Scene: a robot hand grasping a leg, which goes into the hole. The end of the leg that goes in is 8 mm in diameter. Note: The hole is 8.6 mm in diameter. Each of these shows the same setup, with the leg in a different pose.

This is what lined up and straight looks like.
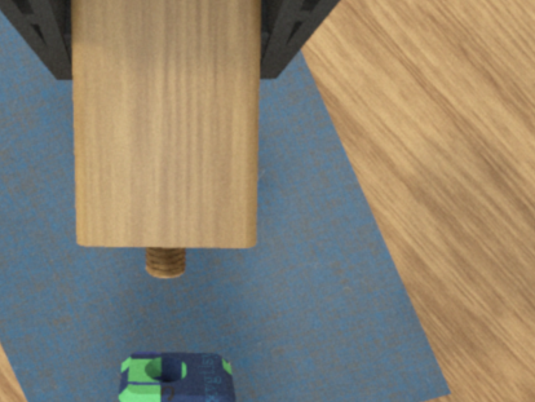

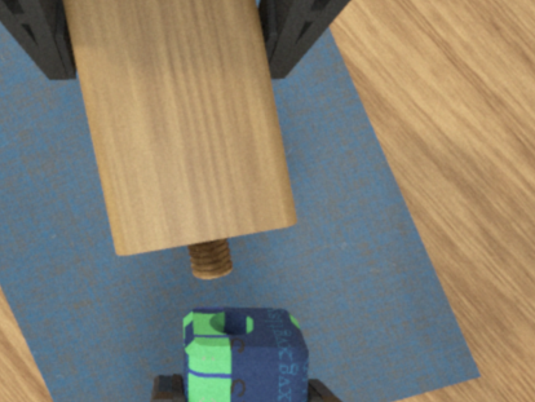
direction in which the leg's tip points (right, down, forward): [0.20, 0.97, 0.12]

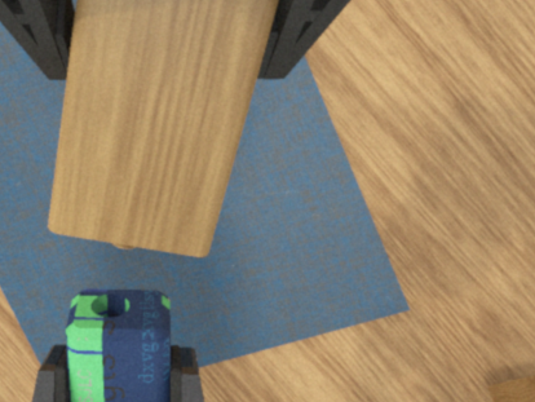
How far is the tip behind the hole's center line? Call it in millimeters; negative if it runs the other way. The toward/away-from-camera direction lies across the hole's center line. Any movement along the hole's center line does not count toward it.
0.0
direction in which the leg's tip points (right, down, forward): [-0.15, 0.86, 0.49]
